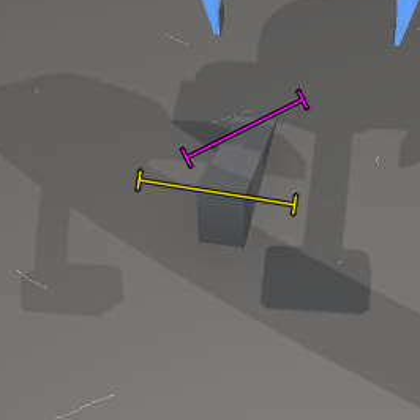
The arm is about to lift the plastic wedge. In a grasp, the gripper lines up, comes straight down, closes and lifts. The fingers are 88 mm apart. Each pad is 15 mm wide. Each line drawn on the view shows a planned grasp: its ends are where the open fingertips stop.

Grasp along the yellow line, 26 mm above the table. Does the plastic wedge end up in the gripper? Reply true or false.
true
